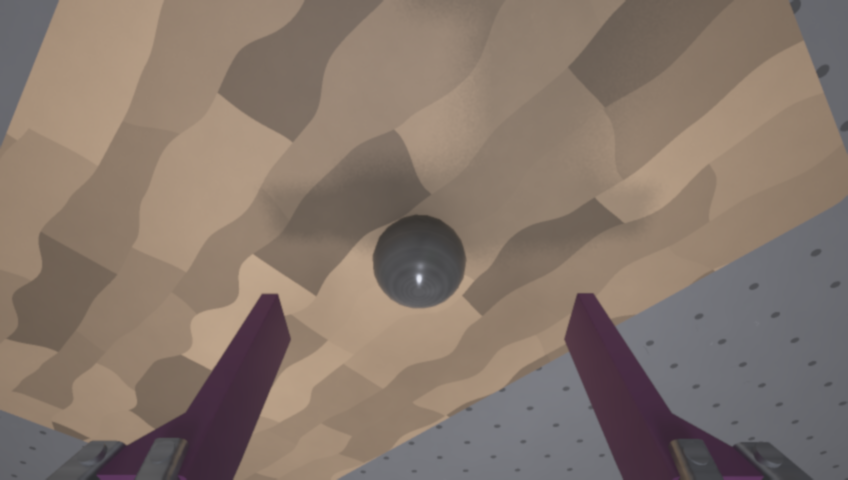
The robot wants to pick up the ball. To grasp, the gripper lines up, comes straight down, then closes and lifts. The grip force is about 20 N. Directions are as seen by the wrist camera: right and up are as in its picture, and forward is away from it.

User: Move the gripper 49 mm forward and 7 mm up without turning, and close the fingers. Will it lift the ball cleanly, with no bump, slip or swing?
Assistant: Yes
